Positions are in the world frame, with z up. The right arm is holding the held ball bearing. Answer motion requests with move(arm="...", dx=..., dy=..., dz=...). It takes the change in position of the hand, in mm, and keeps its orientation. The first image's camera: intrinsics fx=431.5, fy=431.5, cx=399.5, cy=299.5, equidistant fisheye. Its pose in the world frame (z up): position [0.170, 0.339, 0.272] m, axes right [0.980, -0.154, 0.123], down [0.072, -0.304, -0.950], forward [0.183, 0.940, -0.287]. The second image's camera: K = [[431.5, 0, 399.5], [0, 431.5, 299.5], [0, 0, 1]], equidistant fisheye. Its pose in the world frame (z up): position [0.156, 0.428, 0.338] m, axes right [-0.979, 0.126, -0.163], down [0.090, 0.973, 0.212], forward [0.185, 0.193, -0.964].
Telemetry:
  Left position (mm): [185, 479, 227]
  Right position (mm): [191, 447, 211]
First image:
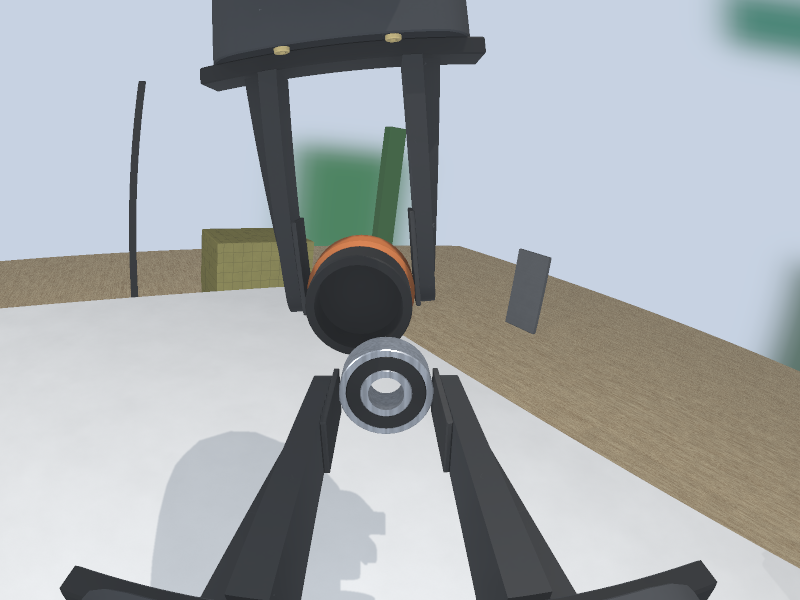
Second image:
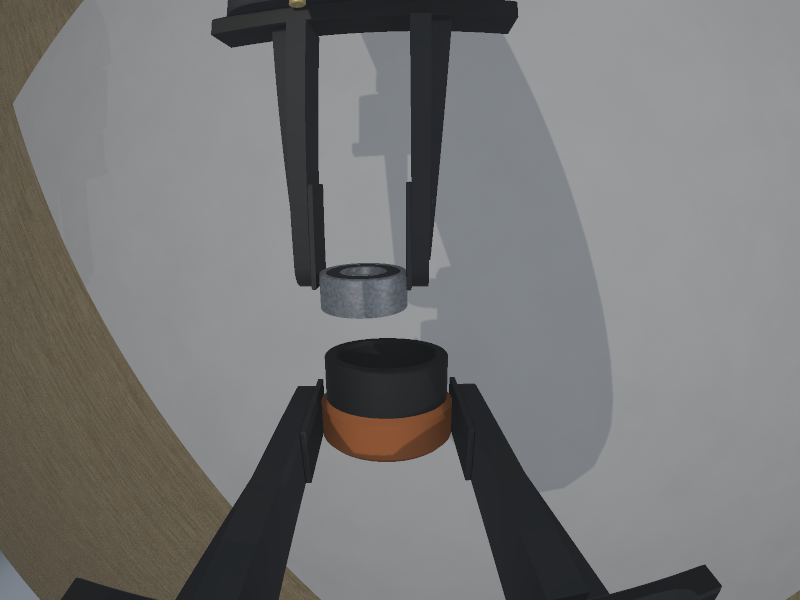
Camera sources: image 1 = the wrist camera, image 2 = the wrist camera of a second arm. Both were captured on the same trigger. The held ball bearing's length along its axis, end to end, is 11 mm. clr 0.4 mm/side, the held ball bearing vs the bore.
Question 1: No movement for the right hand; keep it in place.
move(arm="right", dx=0, dy=0, dz=0)

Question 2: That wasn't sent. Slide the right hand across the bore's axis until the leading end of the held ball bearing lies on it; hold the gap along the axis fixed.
move(arm="right", dx=-11, dy=0, dz=18)
